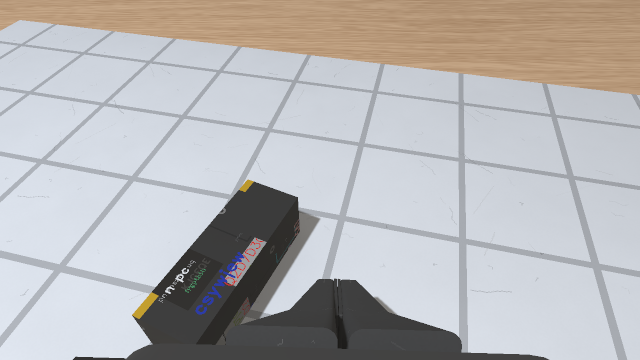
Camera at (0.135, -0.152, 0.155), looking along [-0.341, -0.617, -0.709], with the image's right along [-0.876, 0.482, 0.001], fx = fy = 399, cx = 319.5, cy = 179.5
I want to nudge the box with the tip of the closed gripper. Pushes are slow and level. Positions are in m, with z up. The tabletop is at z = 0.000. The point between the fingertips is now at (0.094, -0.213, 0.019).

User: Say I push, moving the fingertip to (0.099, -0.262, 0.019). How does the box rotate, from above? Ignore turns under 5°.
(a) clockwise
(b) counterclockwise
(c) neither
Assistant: b
